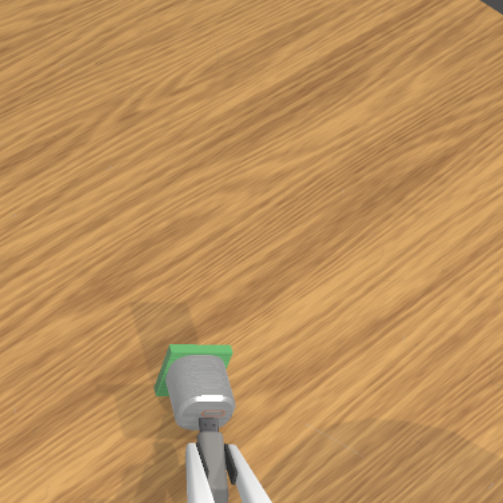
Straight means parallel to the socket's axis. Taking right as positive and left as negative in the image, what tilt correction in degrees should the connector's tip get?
-9.1°

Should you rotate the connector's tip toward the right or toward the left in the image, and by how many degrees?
Toward the left, 9.1°

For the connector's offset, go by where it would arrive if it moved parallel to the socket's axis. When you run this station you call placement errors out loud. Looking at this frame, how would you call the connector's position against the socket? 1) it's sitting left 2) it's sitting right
1

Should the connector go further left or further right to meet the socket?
right

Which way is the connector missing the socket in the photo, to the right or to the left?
It's missing it to the left.

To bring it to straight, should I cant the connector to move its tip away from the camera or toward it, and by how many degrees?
Tip away from the camera, 14.9°
